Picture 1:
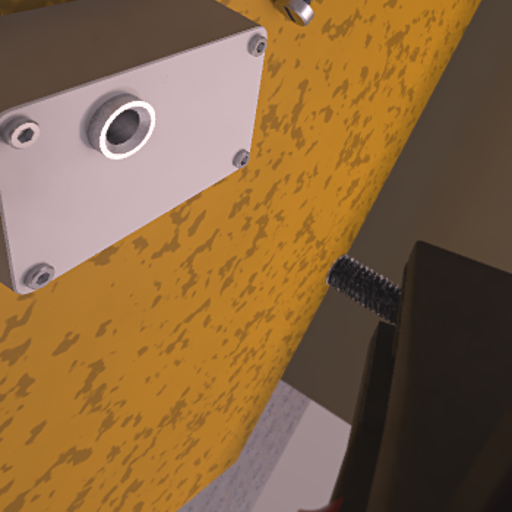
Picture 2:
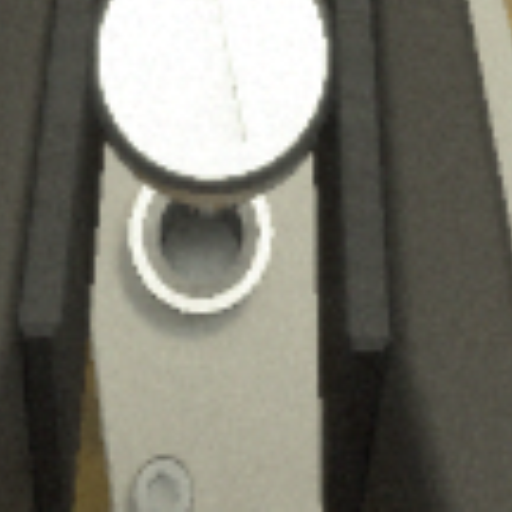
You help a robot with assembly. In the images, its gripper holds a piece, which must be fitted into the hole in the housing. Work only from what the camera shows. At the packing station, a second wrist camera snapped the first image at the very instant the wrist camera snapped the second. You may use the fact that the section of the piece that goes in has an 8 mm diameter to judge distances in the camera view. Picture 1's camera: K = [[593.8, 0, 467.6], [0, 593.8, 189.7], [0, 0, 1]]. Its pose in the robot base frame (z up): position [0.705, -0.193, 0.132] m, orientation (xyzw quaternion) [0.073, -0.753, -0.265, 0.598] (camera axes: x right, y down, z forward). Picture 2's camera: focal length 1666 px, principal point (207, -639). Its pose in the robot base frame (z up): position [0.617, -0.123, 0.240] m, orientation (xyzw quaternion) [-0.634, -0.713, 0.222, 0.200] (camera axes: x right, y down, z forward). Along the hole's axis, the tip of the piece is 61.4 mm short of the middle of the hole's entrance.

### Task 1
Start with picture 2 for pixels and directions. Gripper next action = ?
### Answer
Shift the piece 1 mm to the left and 3 mm toward the top of the picture. Then push it straight in.
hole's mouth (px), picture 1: (128, 130)
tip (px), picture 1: (335, 268)
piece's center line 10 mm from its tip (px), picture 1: (373, 291)
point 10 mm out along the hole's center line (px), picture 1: (161, 150)
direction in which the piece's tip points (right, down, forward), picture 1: [-0.86, -0.48, 0.15]
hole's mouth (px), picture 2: (200, 231)
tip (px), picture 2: (210, 162)
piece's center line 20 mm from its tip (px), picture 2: (211, 112)
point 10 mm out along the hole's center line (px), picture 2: (200, 217)
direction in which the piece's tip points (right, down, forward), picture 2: [0.00, 0.57, 0.82]
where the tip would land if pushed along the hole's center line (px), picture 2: (207, 261)
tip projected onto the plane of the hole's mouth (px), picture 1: (118, 135)
